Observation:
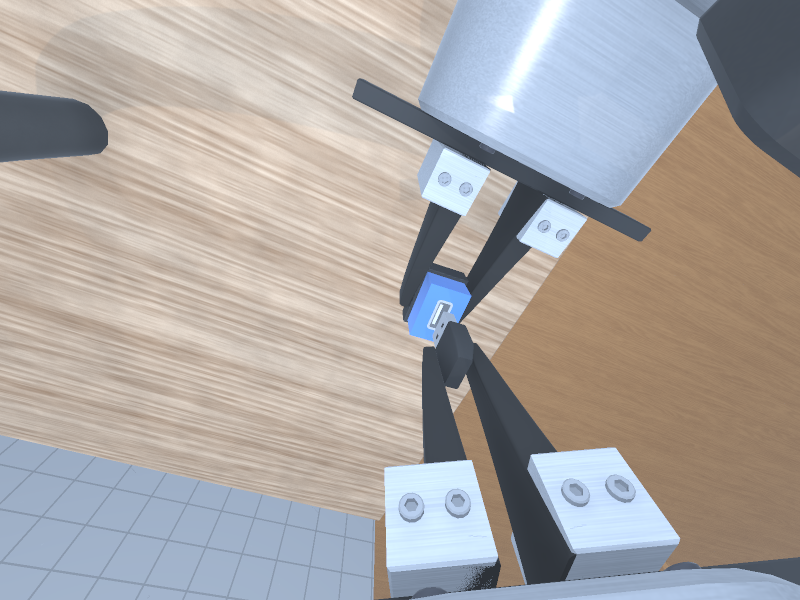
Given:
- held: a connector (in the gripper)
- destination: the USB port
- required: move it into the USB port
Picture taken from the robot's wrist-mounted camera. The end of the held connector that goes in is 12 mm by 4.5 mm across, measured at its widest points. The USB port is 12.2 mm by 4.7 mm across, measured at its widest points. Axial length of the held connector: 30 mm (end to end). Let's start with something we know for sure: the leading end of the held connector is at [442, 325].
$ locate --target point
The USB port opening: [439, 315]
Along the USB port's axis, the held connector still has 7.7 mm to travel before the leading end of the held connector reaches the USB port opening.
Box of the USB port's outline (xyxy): [429, 301, 450, 329]
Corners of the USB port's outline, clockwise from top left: [440, 301], [450, 305], [439, 329], [429, 326]
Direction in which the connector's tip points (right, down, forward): [-0.04, -0.44, 0.90]
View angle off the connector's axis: 31.7°
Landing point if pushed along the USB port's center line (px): [439, 315]
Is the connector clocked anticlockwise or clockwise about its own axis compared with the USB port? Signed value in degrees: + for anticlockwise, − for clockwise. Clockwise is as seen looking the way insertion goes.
0.0
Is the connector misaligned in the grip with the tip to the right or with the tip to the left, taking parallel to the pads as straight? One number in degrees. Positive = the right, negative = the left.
1.0
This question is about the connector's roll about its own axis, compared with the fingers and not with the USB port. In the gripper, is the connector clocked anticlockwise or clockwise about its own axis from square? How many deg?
22.3° clockwise
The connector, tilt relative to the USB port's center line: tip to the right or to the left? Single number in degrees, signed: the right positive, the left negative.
0.0
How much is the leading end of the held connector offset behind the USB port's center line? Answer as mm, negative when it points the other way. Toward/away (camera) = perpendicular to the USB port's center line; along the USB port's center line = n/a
0
